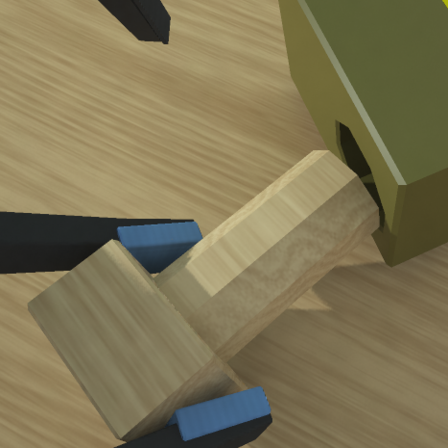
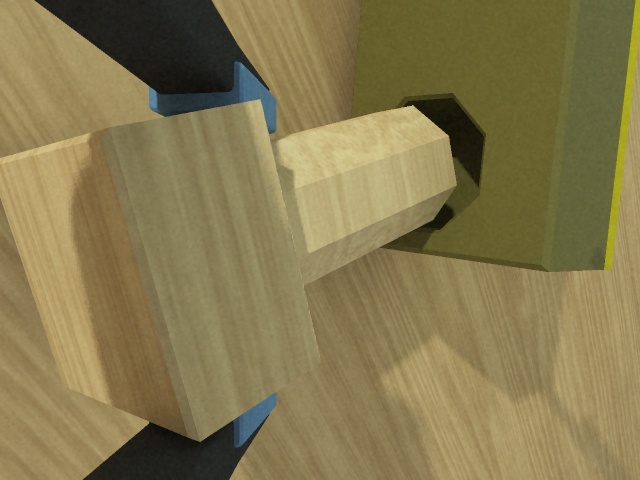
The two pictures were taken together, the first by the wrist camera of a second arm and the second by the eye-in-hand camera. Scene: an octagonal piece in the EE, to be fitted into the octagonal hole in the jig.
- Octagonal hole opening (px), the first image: (359, 176)
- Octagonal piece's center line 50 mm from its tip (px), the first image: (217, 297)

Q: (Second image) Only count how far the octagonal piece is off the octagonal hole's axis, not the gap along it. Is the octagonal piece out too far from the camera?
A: Yes

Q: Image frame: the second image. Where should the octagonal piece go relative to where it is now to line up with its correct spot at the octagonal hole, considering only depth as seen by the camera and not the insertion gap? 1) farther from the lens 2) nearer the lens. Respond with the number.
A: 2
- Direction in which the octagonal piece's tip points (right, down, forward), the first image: [0.73, -0.63, 0.28]
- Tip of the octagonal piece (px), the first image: (346, 188)
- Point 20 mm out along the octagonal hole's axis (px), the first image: (298, 201)
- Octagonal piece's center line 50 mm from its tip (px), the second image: (256, 221)
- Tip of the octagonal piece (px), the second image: (403, 166)
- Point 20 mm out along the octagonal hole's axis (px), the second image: (372, 153)
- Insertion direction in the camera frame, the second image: [0.69, 0.02, 0.73]
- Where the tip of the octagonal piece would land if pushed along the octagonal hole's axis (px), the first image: (360, 182)
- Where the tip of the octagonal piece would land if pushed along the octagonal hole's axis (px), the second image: (414, 168)
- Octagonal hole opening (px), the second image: (421, 163)

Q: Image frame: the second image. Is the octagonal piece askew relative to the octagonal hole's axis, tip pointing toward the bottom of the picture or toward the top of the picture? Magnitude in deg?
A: Up, 18°

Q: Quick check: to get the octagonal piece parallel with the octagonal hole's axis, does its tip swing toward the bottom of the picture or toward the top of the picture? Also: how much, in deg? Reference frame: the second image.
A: Down, 18°
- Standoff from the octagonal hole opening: 4.8 mm

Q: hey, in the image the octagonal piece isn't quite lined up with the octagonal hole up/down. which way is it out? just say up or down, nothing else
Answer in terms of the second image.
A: down
